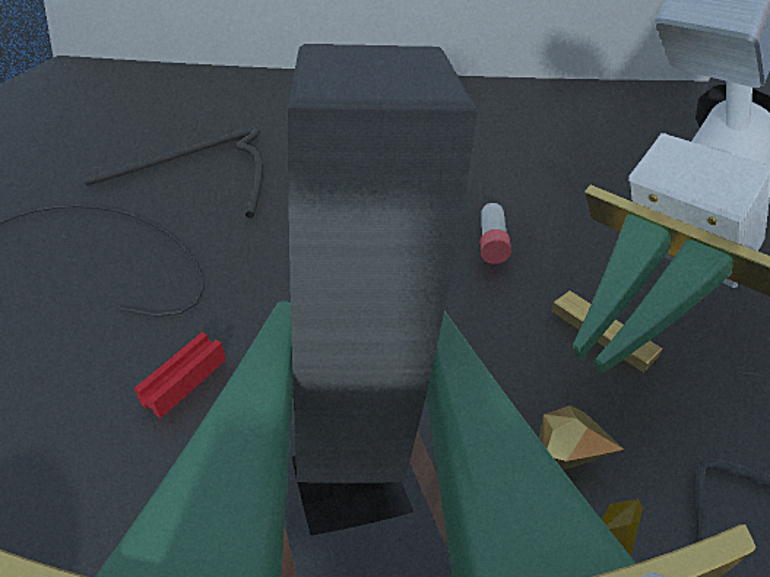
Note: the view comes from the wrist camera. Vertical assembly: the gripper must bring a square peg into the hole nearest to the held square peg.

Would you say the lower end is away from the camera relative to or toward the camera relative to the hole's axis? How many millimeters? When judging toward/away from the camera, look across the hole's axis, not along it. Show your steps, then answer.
Lower end at (349, 443), hole at (350, 484)
Gap along the axis ≈ 29.8 mm
Pushed straight in, it lands at (352, 488)
Its miss has a component of 3.5 px toward the camera
Scale that way ≈ 2.51 px/mm
Offset = 3.5 / 2.51 = 1.4 mm
Answer: toward, 1.4 mm

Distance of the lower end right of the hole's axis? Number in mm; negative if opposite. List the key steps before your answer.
Lower end at (349, 443), hole at (350, 484)
Gap along the axis ≈ 29.8 mm
Pushed straight in, it lands at (352, 488)
Its miss has a component of 1.8 px right
Scale that way ≈ 3.17 px/mm
Offset = 1.8 / 3.17 = 0.6 mm
Answer: 0.6

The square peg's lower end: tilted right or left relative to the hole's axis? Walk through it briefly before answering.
Lower end at (349, 443)
50 mm back along its center line: (359, 333)
If it were straight, that would be at (344, 331)
The difference has a component of 15.3 px right
At about 4.46 px/mm, that's 15.3 / 4.46 = 3.4 mm
Its rear end leans asin(3.4 / 50) = 4° that way, so its lower end points left
Answer: left

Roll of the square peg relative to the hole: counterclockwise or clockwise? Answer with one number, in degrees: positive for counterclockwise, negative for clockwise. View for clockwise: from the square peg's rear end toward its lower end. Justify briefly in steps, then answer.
Across its lower end, its midline runs from (303, 443) to (395, 443)
Matched to the hole, that would run from (304, 451) to (393, 435)
So it's rolled about 13° clockwise
Answer: -13

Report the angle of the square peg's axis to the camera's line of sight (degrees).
31 degrees

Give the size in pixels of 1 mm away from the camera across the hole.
2.5
